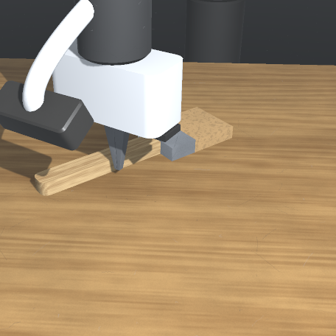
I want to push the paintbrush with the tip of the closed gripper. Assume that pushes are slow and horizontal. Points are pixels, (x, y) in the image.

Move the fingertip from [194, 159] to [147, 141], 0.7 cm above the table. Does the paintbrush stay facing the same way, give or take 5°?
Yes
